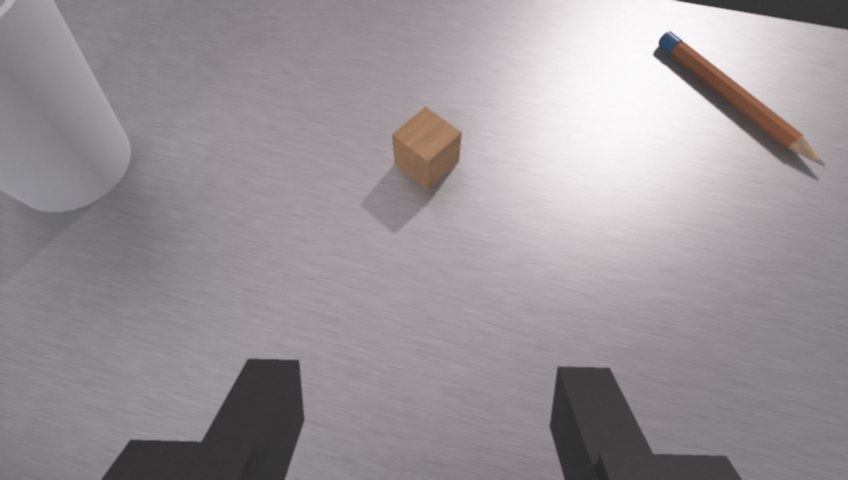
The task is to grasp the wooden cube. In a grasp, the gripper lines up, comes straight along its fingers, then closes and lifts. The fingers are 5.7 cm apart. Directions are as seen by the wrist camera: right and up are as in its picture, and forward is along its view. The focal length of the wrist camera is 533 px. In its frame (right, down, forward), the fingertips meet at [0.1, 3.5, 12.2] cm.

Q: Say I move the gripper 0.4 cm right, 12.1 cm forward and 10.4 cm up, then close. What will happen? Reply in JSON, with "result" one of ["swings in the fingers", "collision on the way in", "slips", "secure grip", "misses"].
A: {"result": "misses"}

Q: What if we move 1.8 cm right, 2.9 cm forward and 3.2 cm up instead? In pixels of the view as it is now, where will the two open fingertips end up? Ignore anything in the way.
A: [389, 247] and [591, 252]
